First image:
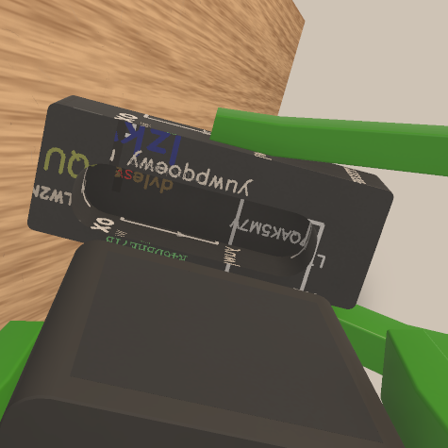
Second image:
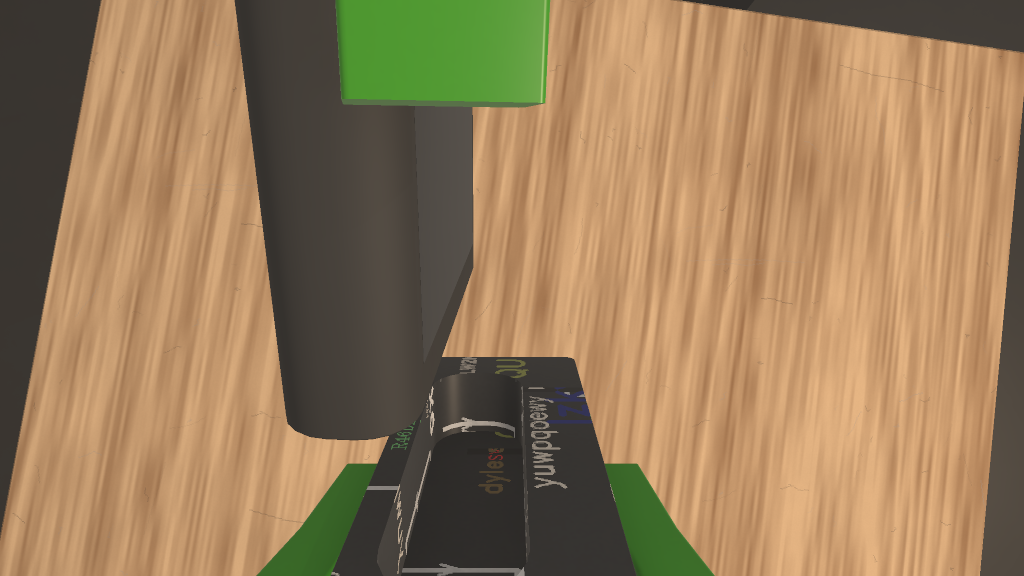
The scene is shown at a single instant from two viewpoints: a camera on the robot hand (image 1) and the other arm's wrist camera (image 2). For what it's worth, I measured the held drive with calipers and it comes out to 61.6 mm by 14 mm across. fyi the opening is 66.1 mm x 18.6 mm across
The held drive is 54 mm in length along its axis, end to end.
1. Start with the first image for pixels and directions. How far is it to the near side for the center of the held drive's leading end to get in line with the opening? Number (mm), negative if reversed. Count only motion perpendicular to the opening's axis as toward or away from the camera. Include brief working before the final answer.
The first image: leading end at (205, 295), opening at (194, 221)
The second image: leading end at (406, 319), opening at (468, 448)
Let g be the gap along the axis, d the offset away from the first image's camera, and s the offset to the right in the first image
s ≈ 5.7 mm
In the first image it looks 15.8 mm out along the axis: 0.34 g + 0.94 d - 0.05 s = 15.8
In the second image it looks 18.2 mm out along the axis: 0.88 g - 0.47 s = 18.2
Solving: g = 23.7 mm, d = 8.5 mm
So: 8.5
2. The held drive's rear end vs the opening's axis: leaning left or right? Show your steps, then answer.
Leading end at (205, 295)
30 mm back along its center line: (212, 373)
If it were straight, that would be at (195, 372)
The difference has a component of 17.2 px right
At about 5.6 px/mm, that's 17.2 / 5.6 = 3.1 mm
Its rear end leans asin(3.1 / 30) = 6° that way, so its leading end points left
So: right
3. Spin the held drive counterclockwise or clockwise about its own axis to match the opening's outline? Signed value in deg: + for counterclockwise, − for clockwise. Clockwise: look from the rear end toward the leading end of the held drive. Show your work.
Across its leading end, its midline runs from (71, 262) to (329, 325)
Matched to the opening, that would run from (70, 268) to (331, 320)
So it's rolled about 3° clockwise
So: 3
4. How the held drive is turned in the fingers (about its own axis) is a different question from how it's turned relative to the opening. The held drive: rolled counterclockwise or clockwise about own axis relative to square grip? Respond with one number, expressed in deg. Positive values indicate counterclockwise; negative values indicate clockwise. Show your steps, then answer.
Across its leading end, its midline runs from (71, 262) to (329, 325)
Square in the fingers, that would run from (68, 298) to (337, 291)
So it's rolled about 17° clockwise
So: -17
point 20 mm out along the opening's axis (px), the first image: (188, 250)
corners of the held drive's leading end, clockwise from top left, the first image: (79, 233), (339, 299), (319, 350), (64, 290)
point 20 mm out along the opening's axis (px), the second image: (466, 330)
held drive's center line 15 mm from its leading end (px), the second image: (401, 217)
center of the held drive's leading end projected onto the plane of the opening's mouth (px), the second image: (412, 468)
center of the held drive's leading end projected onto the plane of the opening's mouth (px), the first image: (210, 254)
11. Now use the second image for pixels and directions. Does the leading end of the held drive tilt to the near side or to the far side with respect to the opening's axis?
far side
